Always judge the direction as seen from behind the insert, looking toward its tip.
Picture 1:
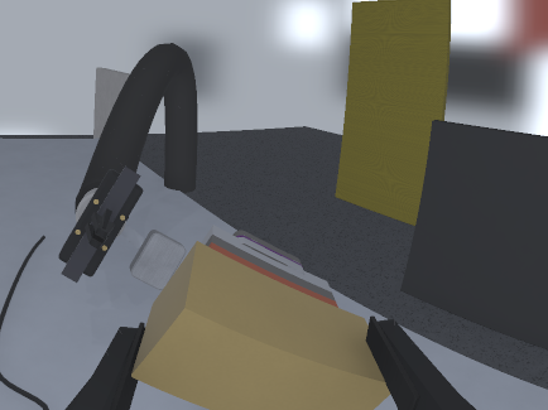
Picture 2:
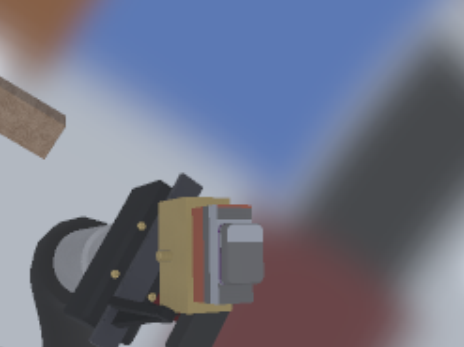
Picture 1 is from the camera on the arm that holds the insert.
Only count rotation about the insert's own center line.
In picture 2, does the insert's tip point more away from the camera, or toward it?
toward
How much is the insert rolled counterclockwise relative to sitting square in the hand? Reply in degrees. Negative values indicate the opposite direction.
-31
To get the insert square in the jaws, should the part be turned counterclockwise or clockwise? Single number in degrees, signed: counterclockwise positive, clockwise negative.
31
